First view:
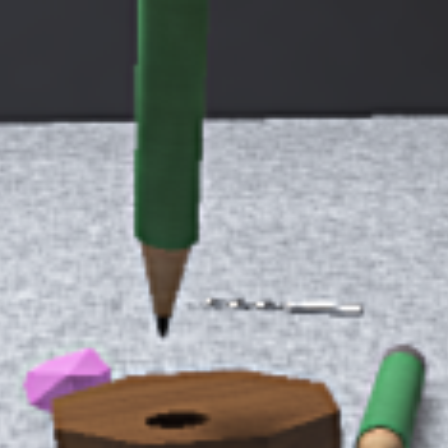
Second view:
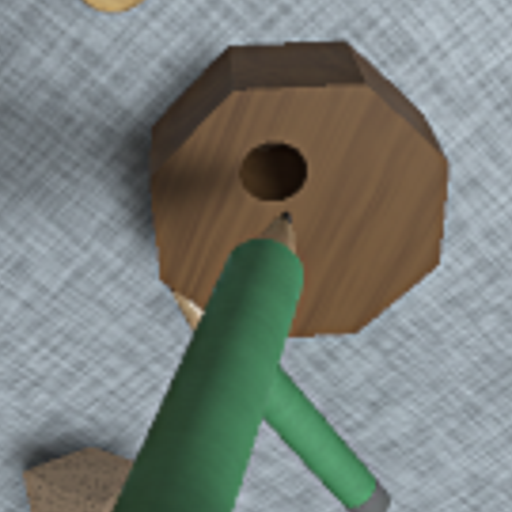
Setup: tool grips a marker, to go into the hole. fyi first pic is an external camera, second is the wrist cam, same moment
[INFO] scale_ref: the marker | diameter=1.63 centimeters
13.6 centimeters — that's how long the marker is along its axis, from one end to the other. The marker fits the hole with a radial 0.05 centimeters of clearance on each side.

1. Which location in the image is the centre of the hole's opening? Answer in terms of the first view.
[177, 419]
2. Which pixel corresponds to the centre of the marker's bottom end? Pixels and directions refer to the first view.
[162, 336]
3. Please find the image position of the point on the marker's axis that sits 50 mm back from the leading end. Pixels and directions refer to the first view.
[168, 152]
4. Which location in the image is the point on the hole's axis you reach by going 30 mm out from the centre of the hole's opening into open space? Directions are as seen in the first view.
[165, 308]
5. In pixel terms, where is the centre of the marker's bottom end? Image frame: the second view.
[286, 214]
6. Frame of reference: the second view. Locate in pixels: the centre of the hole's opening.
[273, 172]
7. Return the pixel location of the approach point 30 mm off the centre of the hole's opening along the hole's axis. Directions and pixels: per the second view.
[285, 236]
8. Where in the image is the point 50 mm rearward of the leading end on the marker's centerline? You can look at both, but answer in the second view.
[242, 332]
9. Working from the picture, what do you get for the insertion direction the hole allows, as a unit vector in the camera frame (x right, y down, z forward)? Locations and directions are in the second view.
[-0.01, -0.64, 0.77]
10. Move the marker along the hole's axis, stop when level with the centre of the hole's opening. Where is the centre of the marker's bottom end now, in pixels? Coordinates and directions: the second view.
[277, 167]
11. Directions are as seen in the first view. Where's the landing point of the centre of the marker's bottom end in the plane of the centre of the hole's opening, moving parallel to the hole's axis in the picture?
[171, 420]
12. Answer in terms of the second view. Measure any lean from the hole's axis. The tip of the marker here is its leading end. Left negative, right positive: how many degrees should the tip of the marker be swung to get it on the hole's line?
-14°
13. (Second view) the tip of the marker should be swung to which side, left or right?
left
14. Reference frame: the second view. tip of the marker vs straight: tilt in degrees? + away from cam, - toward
+8°
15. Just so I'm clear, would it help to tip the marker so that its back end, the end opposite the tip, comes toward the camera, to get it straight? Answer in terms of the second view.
No
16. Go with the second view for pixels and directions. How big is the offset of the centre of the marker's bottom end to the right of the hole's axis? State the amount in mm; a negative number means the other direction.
1
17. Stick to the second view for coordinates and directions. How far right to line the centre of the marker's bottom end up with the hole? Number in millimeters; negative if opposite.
-1
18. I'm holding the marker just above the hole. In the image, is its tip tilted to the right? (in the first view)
No
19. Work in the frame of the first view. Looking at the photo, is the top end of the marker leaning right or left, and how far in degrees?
Right, 7°
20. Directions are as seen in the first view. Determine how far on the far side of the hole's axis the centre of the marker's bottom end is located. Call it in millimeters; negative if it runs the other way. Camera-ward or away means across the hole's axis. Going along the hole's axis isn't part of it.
0
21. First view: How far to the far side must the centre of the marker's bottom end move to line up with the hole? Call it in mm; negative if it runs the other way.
0
